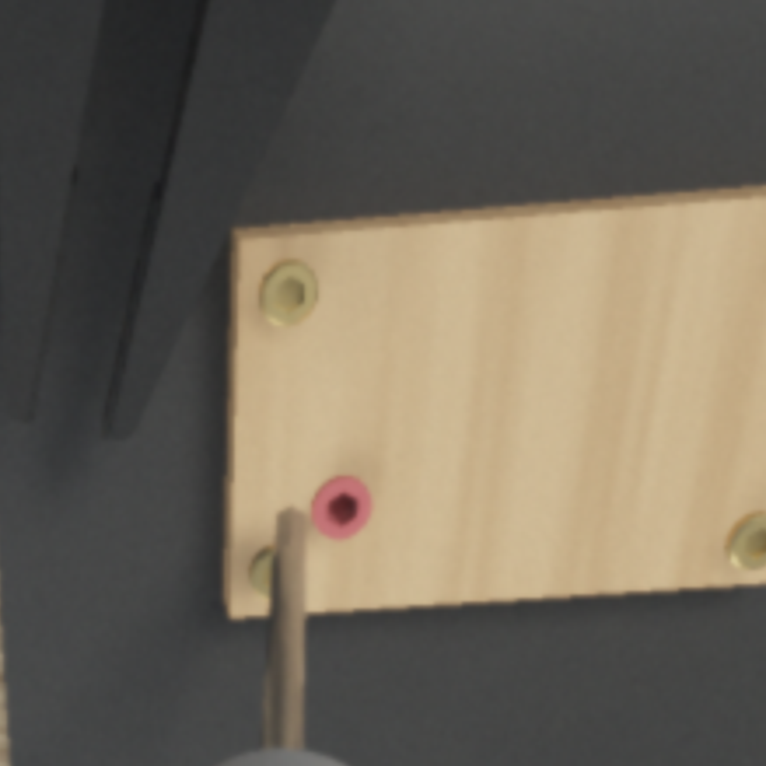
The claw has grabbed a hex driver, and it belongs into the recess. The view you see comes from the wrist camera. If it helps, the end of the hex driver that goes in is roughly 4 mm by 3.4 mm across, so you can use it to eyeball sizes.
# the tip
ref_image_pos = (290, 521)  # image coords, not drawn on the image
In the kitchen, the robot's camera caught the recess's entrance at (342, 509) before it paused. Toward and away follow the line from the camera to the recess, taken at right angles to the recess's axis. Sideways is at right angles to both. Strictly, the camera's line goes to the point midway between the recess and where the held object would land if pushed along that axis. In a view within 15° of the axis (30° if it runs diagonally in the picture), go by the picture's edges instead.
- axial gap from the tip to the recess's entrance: 7.4 mm
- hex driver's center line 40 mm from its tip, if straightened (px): (345, 640)
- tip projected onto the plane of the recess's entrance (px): (282, 503)
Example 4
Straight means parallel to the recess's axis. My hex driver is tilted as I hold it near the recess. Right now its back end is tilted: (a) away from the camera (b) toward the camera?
a
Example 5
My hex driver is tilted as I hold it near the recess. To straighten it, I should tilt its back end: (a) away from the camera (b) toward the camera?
b
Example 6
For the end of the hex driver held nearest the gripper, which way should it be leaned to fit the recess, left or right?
right
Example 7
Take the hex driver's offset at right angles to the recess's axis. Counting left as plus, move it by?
-5.8 mm
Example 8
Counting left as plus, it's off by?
5.8 mm
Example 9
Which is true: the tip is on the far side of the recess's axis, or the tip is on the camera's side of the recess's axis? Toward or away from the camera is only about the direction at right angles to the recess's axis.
camera's side
